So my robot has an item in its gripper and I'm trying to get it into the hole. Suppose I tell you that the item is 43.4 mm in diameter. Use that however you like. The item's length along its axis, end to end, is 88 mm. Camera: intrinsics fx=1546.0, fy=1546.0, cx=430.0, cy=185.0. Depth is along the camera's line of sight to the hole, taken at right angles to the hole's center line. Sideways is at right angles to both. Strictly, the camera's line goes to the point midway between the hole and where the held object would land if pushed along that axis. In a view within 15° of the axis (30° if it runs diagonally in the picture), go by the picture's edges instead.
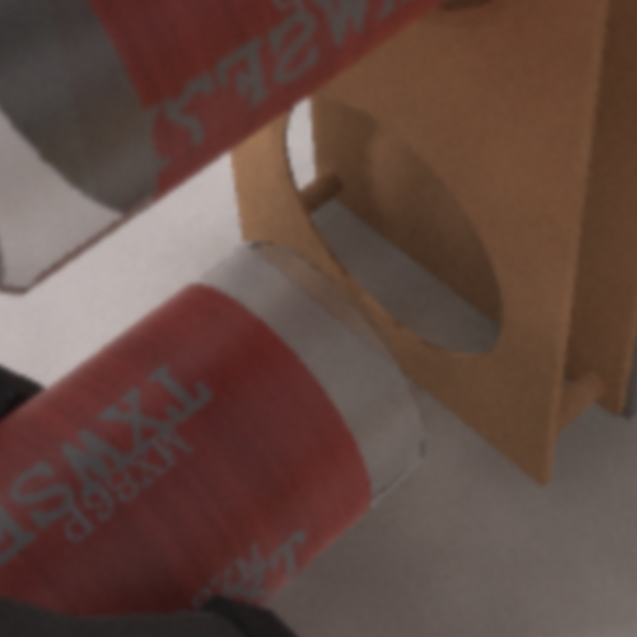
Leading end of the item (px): [334, 350]
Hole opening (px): [383, 234]
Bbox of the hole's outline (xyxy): [278, 101, 498, 360]
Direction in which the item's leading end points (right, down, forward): [0.70, -0.54, 0.47]
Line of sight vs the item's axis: 69 degrees
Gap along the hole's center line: 18.4 mm
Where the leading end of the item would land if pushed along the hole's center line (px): [418, 282]
